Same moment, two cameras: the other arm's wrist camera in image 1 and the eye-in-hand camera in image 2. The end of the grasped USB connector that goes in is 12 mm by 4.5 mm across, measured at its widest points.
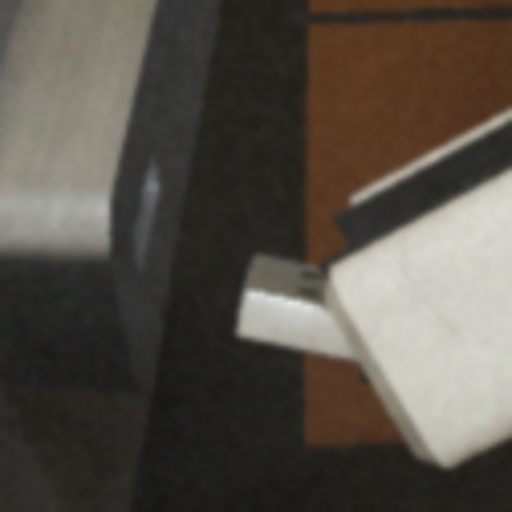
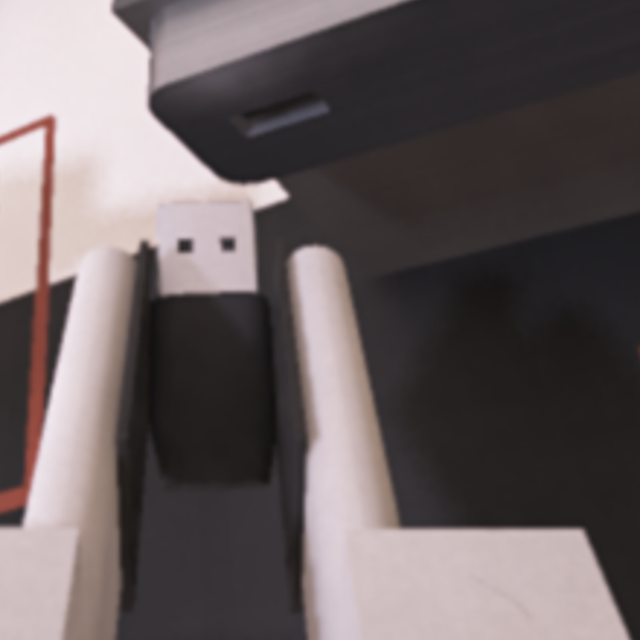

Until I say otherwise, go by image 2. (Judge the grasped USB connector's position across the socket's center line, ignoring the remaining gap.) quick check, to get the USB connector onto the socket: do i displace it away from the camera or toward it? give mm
toward the camera, 4.6 mm
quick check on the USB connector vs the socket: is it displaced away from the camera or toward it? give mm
away from the camera, 4.6 mm
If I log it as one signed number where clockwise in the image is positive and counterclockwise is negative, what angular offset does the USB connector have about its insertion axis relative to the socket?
30°
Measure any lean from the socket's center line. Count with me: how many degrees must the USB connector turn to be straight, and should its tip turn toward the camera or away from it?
12 degrees, away from the camera.
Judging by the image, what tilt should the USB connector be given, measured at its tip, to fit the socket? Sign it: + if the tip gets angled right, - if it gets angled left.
2°
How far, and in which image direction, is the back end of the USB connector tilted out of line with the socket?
2° to the right
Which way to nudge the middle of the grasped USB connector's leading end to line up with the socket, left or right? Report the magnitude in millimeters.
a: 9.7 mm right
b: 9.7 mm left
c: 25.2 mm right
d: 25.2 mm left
a
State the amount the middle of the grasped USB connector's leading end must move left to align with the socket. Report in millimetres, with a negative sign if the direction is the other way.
-9.7
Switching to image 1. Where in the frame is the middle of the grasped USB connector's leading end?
(244, 293)
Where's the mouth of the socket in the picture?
(146, 213)
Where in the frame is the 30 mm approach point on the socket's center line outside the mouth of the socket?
(451, 220)
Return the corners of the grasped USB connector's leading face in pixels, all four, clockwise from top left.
(254, 252), (245, 295), (234, 336), (244, 290)
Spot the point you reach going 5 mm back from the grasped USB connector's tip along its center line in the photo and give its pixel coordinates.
(297, 304)
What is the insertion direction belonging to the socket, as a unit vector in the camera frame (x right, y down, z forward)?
[-1.00, -0.03, 0.06]
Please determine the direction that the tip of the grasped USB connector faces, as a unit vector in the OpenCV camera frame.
[-0.98, -0.21, -0.05]
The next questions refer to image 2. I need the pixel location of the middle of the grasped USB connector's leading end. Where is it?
(204, 206)
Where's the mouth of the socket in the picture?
(279, 114)
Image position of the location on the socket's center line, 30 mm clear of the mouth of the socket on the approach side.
(288, 331)
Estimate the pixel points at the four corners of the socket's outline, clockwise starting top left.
(228, 118), (314, 90), (330, 110), (246, 137)
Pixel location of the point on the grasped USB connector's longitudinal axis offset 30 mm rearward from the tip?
(215, 458)
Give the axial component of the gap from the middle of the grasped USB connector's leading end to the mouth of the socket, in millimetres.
11.0 mm
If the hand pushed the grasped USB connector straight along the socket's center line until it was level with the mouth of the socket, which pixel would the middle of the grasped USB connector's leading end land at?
(205, 135)
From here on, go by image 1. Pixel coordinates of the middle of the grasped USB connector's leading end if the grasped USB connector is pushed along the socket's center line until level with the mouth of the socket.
(128, 289)
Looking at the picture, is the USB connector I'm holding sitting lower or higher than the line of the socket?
lower
